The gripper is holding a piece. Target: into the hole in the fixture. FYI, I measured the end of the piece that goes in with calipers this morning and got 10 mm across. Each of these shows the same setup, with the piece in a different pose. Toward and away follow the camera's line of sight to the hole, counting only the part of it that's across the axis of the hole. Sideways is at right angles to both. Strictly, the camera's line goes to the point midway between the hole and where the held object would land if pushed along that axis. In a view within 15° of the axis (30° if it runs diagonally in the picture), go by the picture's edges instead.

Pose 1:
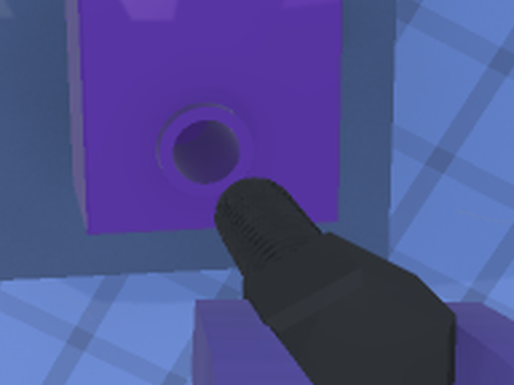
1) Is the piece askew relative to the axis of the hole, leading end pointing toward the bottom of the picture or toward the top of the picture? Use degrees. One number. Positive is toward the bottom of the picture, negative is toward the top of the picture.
1

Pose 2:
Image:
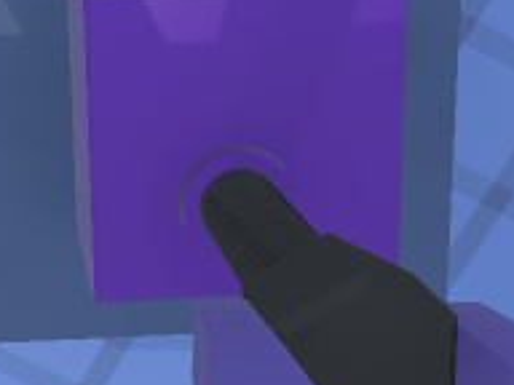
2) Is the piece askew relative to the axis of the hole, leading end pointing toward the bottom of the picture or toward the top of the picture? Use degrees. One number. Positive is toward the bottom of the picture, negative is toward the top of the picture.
0

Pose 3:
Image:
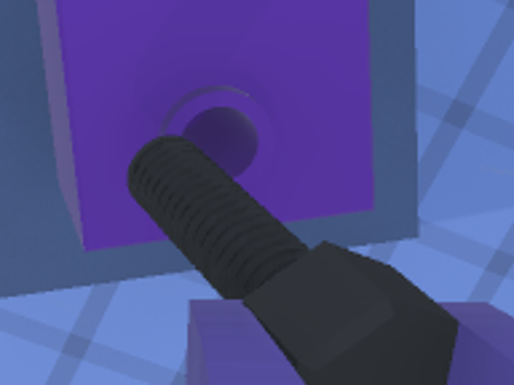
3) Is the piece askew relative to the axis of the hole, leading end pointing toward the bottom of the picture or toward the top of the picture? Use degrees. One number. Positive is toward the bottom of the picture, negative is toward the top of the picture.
-8

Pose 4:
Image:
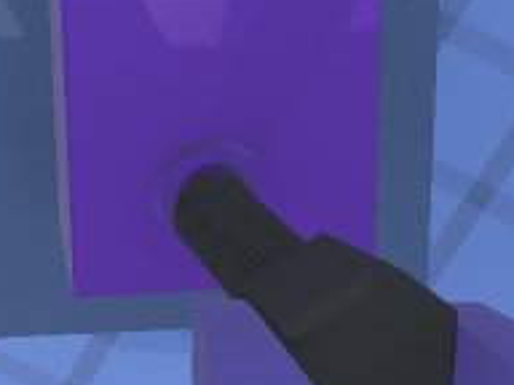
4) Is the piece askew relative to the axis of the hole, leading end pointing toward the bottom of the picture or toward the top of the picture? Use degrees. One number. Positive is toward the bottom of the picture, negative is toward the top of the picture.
1

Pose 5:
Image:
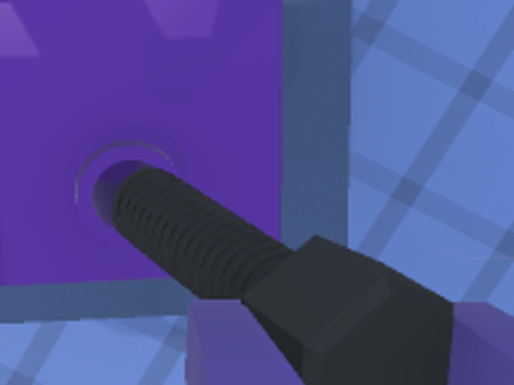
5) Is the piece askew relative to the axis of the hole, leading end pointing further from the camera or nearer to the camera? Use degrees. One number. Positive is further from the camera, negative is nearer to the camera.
-11

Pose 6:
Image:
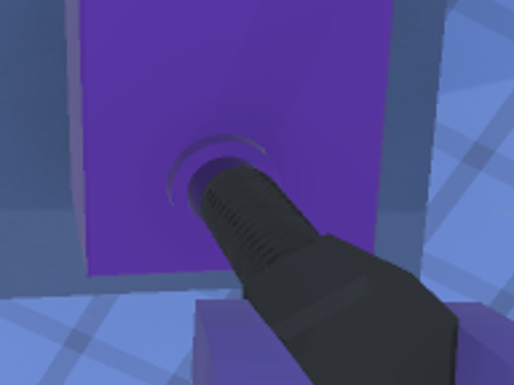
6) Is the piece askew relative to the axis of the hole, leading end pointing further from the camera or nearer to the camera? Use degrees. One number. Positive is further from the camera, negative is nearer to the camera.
4
